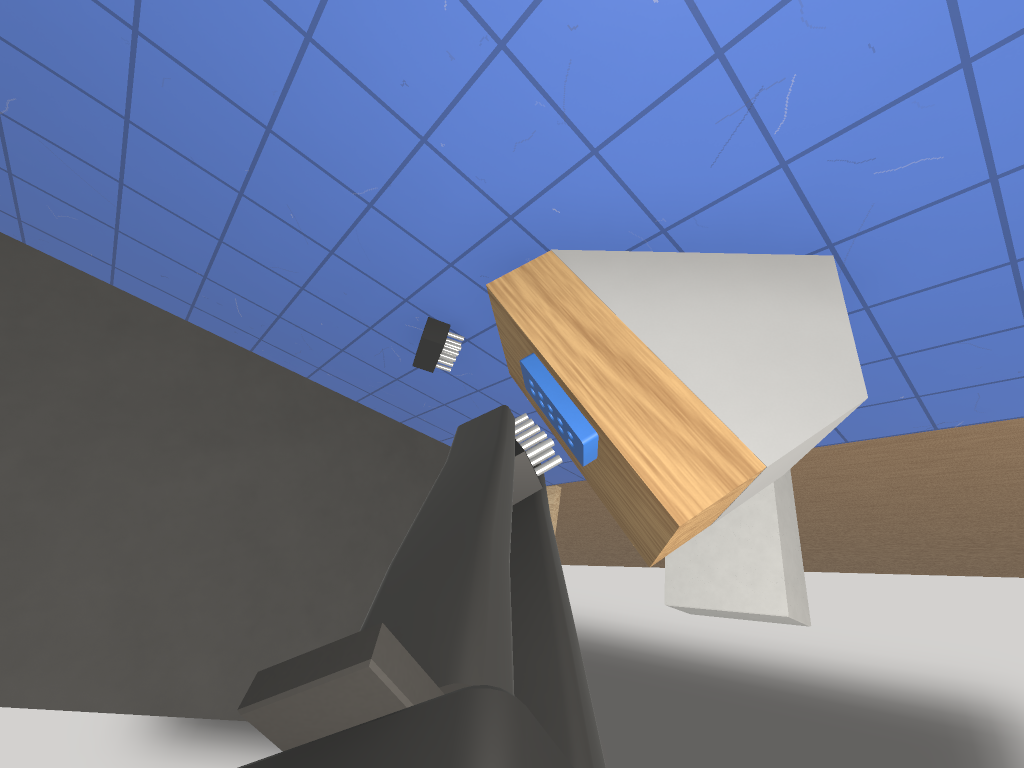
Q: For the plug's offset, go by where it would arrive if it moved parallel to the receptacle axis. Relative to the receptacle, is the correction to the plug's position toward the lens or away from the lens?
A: Away from the lens
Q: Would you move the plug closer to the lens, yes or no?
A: No
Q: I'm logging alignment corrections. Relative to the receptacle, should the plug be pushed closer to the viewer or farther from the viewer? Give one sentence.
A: It should be pushed farther from the viewer.
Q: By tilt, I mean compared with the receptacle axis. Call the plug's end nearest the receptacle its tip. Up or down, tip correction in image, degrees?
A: Up 2°
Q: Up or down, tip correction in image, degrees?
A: Up 2°
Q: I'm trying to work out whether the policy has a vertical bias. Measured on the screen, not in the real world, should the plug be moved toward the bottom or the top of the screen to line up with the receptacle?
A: Top
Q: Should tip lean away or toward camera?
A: away
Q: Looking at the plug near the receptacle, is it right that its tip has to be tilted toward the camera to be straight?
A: No
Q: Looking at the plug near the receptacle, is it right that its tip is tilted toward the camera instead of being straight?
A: Yes
